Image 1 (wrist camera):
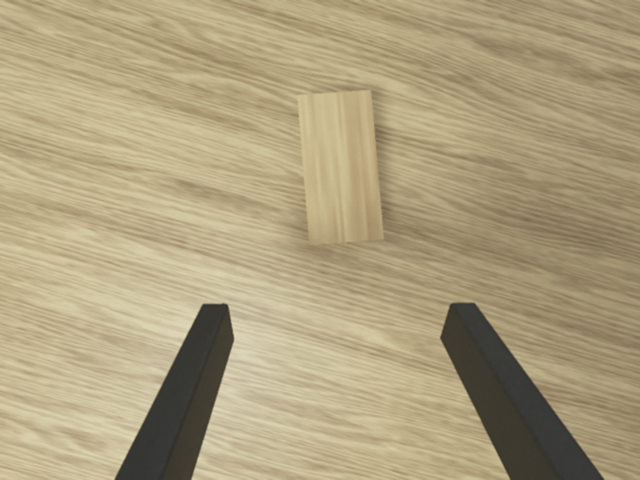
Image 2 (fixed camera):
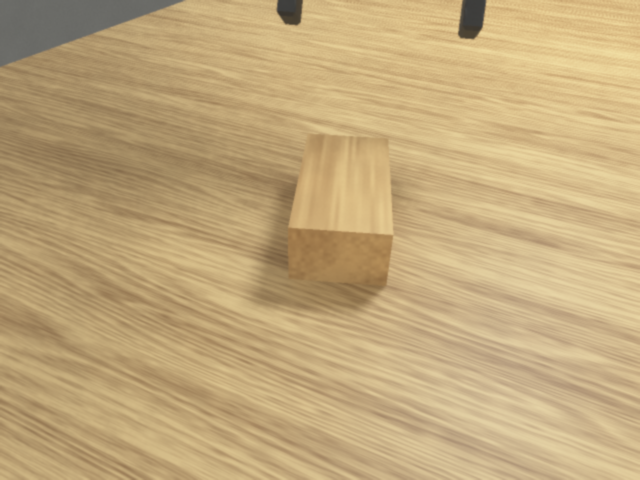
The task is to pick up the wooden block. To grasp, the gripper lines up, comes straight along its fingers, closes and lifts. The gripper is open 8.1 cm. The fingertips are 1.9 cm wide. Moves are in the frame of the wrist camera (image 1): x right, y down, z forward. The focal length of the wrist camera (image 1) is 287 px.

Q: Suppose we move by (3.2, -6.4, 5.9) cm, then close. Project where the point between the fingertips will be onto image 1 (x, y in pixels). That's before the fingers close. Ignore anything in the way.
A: (387, 183)

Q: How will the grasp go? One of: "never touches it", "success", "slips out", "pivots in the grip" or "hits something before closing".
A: hits something before closing
